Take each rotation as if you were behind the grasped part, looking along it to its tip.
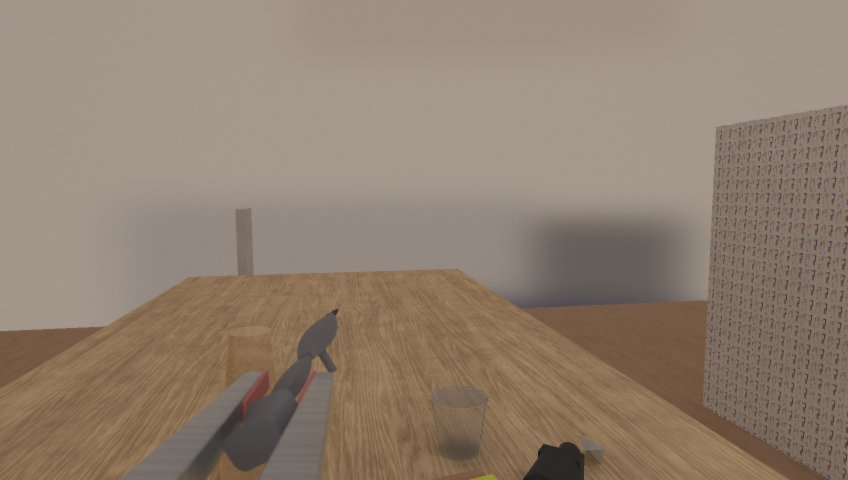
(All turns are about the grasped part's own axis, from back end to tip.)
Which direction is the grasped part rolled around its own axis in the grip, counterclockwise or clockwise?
counterclockwise
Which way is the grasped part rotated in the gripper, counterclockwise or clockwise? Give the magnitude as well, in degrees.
28° counterclockwise
